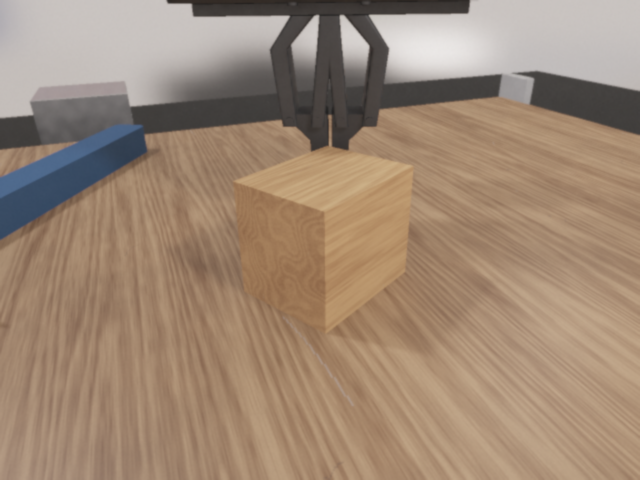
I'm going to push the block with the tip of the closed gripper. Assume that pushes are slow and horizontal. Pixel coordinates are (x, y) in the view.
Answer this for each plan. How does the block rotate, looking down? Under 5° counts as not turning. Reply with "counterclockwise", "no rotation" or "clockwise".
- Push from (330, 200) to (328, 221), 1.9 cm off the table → no rotation
